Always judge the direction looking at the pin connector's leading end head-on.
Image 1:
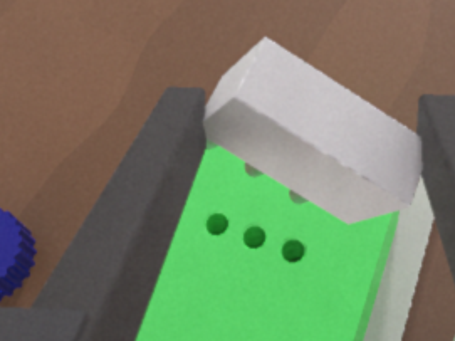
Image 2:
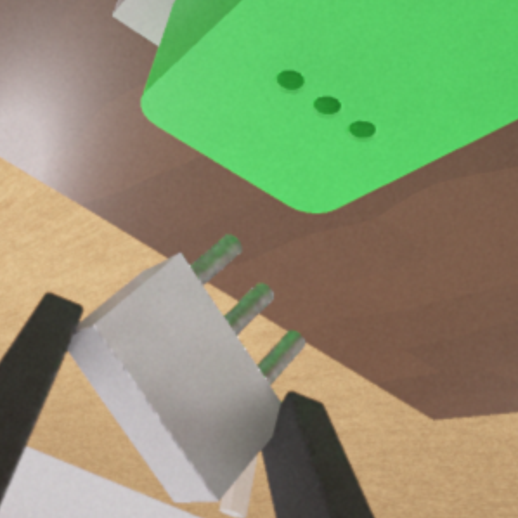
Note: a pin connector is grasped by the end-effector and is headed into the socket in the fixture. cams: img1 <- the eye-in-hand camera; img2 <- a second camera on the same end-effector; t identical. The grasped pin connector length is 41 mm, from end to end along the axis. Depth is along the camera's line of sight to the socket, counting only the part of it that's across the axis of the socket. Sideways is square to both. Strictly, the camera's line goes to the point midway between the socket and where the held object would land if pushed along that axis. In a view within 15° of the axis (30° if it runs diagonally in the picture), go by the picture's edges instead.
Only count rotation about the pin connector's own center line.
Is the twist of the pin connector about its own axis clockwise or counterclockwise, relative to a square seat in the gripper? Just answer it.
counterclockwise
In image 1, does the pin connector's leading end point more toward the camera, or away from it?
away
